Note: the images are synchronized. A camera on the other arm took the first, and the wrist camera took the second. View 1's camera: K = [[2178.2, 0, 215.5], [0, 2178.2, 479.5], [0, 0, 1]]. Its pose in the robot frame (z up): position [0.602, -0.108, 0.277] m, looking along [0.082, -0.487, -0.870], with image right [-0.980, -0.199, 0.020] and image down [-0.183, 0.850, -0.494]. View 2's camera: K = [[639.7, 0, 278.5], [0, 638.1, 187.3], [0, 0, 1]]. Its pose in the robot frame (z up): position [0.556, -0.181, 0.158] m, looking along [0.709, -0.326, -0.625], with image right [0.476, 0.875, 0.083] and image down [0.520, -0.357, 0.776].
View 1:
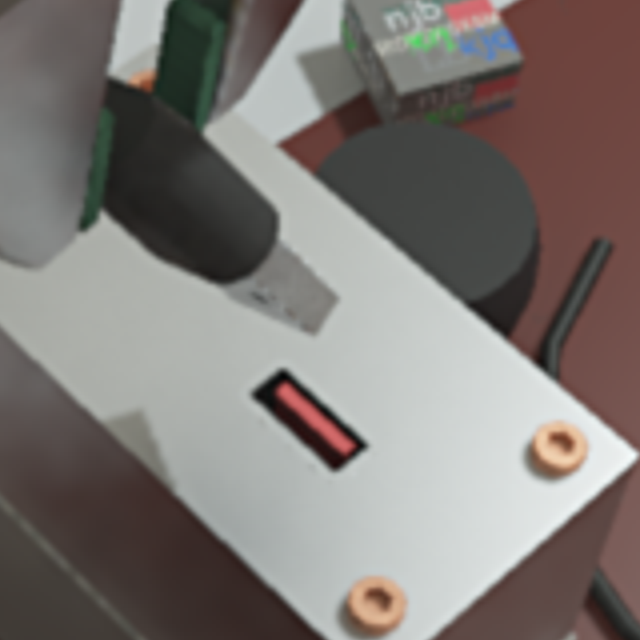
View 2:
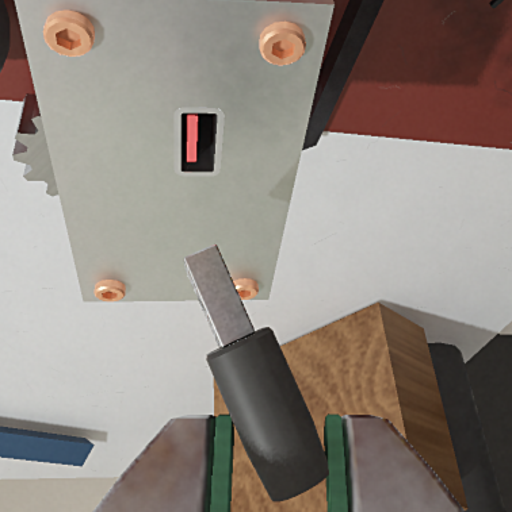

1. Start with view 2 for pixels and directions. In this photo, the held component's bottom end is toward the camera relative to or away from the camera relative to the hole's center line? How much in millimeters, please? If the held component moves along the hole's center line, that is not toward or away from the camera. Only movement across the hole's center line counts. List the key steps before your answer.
View 2: tip at (199, 256), hole at (198, 143)
View 1: tip at (285, 299), hole at (308, 419)
Let g be the gap along the axis, d the offset away from view 2's camera, and s the offset to the right in view 2
s ≈ 0.1 mm
In view 2 it looks 14.9 mm out along the axis: 0.73 g + 0.68 d = 14.9
In view 1 it looks -3.3 mm across the axis (right is positive): -0.78 d - 0.63 s = -3.3
Solving: g = 16.5 mm, d = 4.1 mm
Final answer: away, 4.1 mm
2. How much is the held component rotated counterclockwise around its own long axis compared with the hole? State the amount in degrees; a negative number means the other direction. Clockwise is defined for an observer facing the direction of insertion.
+7
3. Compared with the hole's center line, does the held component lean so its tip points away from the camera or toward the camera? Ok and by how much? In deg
toward, 26°
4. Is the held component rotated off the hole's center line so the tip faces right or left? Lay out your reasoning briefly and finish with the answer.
Tip at (199, 256)
30 mm back along its center line: (295, 475)
If it were straight, that would be at (200, 501)
The difference has a component of 102.9 px right
At about 8.79 px/mm, that's 102.9 / 8.79 = 11.7 mm
Its back end leans asin(11.7 / 30) = 23° that way, so its tip points left
Final answer: left
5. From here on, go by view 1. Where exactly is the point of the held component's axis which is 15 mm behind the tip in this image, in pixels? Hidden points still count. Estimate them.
(196, 215)
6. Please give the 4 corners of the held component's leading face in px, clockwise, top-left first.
(256, 260), (343, 298), (316, 339), (230, 300)
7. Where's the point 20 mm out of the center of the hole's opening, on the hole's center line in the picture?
(321, 304)
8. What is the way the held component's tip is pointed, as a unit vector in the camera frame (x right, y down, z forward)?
[0.54, 0.42, 0.73]
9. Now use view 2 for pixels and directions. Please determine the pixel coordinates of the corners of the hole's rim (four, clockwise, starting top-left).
(181, 112), (217, 113), (213, 172), (180, 171)
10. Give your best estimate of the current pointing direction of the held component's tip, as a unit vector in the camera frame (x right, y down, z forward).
[-0.42, -0.89, 0.16]
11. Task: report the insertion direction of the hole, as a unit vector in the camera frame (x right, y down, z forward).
[-0.08, -0.78, 0.63]
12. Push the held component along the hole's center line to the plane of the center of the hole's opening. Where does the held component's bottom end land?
(198, 163)
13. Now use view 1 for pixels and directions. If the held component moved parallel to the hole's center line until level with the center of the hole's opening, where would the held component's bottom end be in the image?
(277, 393)
